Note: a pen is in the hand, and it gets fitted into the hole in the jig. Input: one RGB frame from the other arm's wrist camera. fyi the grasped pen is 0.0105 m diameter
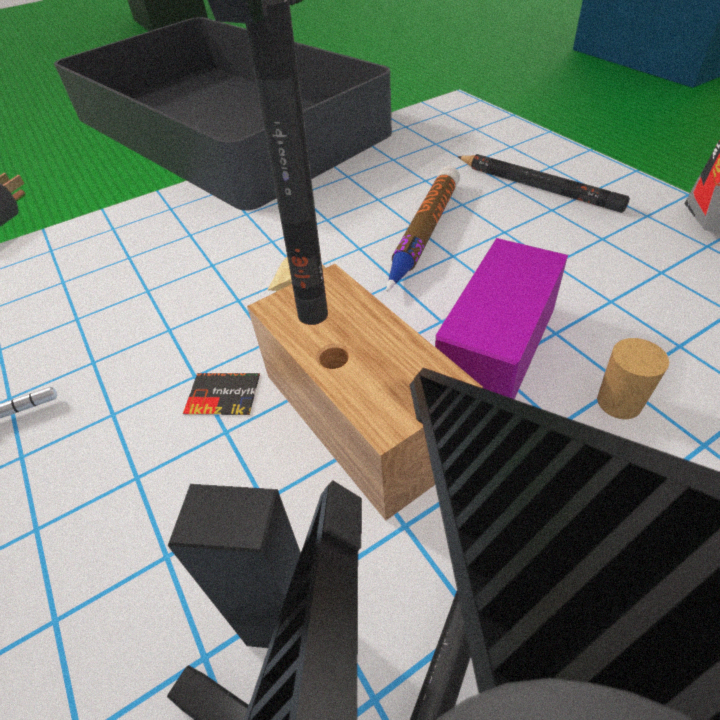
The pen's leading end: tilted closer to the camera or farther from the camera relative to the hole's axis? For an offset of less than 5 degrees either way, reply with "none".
none
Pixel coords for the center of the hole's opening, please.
(333, 356)
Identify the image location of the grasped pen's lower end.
(313, 317)
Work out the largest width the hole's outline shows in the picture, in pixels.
30 px
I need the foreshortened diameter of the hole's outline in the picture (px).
21 px
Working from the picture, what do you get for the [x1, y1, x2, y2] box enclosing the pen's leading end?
[301, 309, 325, 325]
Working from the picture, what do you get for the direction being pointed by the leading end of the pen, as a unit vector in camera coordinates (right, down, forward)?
[0.04, 0.71, 0.70]
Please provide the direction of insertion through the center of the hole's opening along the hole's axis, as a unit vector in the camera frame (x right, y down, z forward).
[0.06, 0.69, 0.72]
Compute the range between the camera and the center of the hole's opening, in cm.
19.7 cm
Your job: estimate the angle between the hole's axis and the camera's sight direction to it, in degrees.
44 degrees
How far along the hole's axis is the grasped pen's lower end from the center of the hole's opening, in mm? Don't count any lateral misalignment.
19 mm
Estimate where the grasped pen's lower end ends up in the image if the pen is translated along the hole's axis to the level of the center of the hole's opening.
(320, 355)
